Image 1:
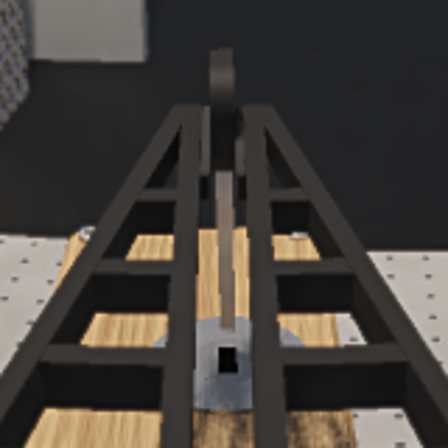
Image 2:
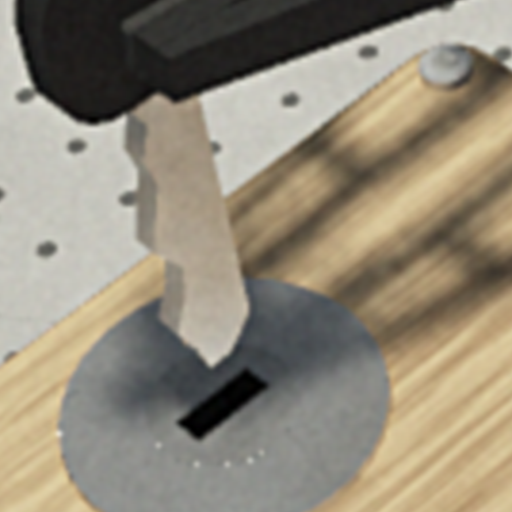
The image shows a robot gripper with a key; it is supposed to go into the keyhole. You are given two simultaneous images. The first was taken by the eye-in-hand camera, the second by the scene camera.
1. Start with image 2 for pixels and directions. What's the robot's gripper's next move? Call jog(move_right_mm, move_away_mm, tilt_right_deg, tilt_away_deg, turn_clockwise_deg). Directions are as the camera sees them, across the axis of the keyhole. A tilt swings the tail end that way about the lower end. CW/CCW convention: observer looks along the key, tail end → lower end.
jog(-0.1, -0.3, 0, 0, 0)
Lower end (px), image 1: (228, 329)
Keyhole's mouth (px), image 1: (227, 360)
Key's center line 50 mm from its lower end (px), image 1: (221, 70)
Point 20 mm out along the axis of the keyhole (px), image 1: (225, 268)
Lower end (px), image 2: (210, 351)
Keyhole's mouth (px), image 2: (222, 404)
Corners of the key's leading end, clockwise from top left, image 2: (190, 351), (211, 335), (231, 351), (210, 366)
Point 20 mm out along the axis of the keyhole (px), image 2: (185, 254)
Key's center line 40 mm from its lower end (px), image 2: (131, 26)
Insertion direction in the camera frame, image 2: [0.14, 0.74, 0.66]
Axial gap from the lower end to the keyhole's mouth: 7 mm
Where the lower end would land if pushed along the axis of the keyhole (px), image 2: (223, 402)
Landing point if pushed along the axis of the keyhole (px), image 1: (228, 361)

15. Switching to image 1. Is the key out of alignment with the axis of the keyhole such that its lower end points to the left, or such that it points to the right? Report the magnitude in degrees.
0°
